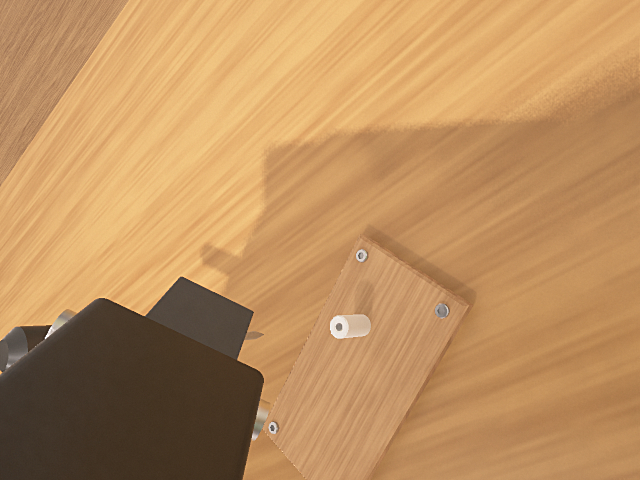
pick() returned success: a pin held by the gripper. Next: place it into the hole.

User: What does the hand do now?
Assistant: It's lined up and straight, so slide it straight in.
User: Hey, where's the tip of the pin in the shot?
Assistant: (263, 334)
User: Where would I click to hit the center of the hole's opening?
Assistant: (338, 327)
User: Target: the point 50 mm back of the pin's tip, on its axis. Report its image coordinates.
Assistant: (63, 350)
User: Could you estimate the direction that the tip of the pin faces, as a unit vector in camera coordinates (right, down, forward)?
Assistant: [0.61, 0.09, 0.78]
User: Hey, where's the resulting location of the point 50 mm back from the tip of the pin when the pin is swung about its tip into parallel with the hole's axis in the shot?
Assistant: (63, 350)
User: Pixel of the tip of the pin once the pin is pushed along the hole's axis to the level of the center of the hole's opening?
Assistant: (337, 328)
